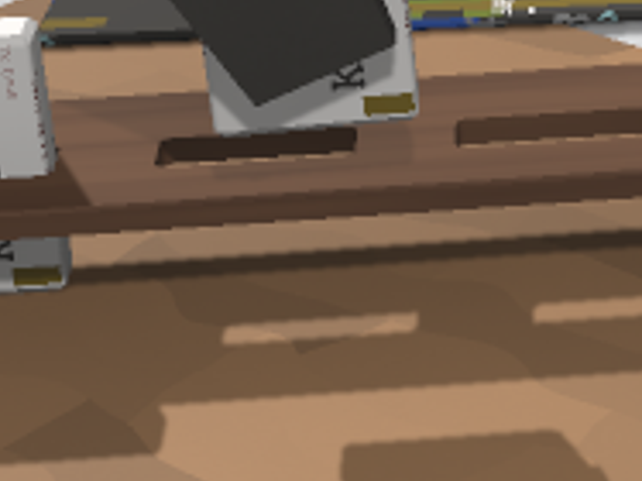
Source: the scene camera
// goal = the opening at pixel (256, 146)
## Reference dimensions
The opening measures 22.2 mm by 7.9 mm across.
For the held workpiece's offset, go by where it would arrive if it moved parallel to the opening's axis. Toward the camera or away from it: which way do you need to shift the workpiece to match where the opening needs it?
Away
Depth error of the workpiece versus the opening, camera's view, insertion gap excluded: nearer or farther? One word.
nearer
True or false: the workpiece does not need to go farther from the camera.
False
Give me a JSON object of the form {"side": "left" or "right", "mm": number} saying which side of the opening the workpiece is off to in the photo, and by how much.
{"side": "right", "mm": 7.0}
